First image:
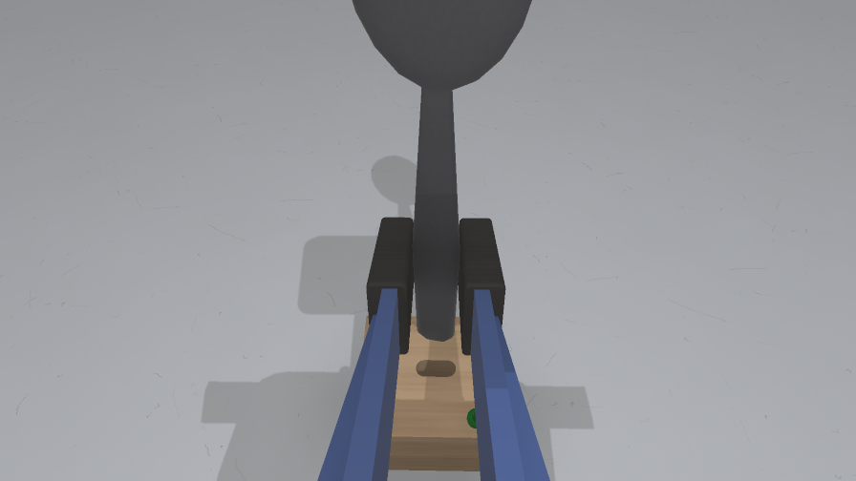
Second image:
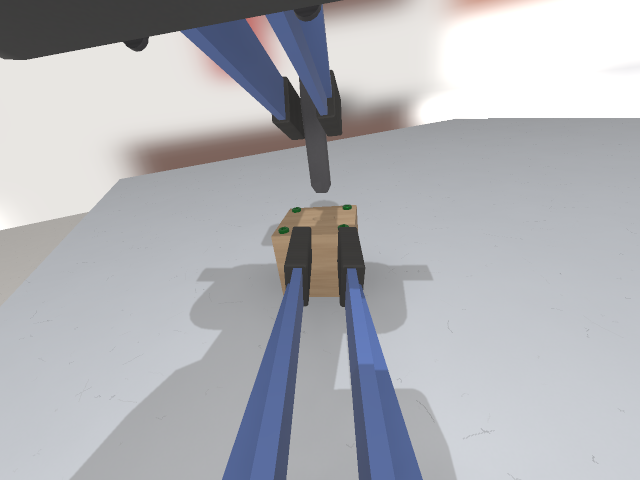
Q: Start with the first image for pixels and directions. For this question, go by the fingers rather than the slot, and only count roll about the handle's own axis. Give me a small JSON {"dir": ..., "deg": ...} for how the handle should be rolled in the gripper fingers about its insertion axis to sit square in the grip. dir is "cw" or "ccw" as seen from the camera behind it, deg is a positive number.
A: {"dir": "ccw", "deg": 10}

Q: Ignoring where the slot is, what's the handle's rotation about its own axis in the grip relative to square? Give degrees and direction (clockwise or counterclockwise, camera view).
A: 10° clockwise

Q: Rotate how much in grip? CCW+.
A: +10°

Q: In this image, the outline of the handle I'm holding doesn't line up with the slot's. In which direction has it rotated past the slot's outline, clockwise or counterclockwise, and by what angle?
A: Clockwise, 10°.

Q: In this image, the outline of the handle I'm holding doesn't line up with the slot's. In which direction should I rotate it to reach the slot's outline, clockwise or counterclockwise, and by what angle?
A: Counterclockwise, 10°.

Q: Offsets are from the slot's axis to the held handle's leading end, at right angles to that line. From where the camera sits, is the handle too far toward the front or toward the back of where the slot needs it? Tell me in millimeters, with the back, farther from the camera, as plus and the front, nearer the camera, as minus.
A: +4.0 mm

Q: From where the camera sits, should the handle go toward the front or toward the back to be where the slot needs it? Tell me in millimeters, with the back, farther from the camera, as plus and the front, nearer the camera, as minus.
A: -4.0 mm
